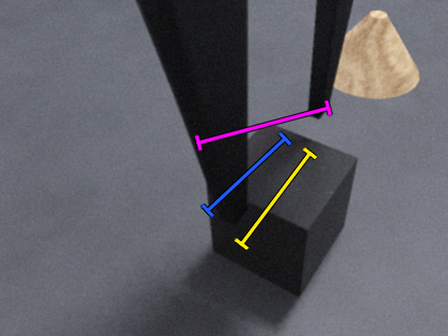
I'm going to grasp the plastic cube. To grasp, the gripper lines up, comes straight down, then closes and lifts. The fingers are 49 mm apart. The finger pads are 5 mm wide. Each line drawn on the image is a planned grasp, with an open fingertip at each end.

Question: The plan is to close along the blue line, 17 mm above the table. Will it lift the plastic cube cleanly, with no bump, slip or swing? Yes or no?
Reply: No
